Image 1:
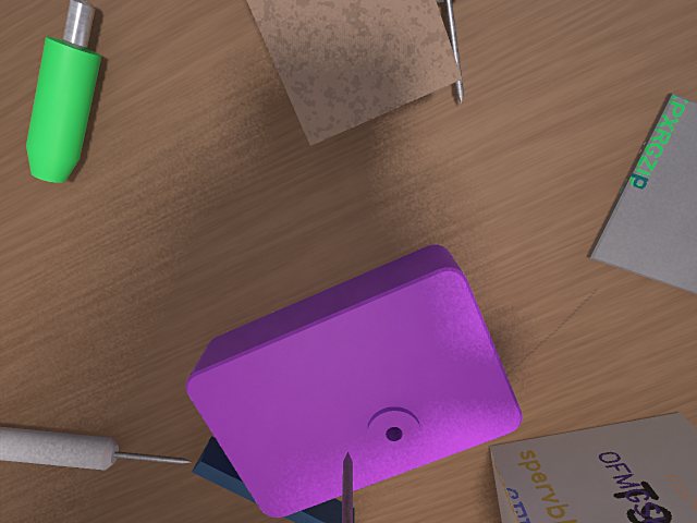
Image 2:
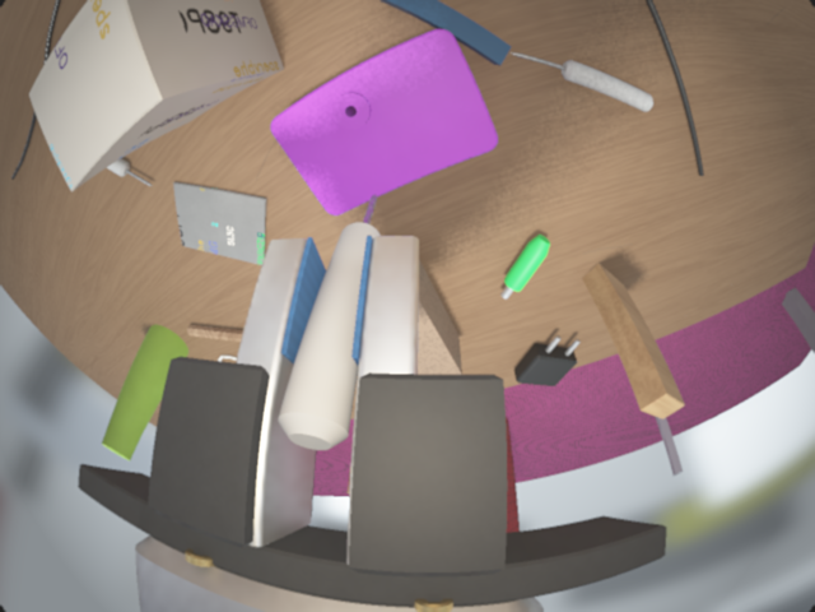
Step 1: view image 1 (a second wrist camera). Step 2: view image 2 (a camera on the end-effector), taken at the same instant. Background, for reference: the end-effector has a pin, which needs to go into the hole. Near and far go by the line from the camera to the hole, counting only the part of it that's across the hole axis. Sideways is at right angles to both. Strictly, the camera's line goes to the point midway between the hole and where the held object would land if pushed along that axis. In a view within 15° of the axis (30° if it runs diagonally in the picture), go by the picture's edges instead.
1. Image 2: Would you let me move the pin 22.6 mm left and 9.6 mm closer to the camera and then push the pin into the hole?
Yes. It's already straight, so go ahead.
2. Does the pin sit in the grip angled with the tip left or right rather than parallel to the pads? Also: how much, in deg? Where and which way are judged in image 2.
0 degrees
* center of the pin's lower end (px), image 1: (347, 452)
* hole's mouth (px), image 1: (394, 434)
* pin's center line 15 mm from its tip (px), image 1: (347, 511)
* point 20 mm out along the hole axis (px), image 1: (401, 486)
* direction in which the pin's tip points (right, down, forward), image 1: [0.00, -0.30, 0.95]
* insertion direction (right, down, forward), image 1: [0.01, -0.30, 0.95]
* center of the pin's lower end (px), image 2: (375, 194)
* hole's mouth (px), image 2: (350, 111)
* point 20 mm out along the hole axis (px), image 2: (338, 120)
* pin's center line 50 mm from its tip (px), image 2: (340, 311)
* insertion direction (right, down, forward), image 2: [0.04, -0.70, 0.72]
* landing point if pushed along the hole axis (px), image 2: (386, 160)
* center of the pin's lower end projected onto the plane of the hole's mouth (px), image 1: (348, 365)
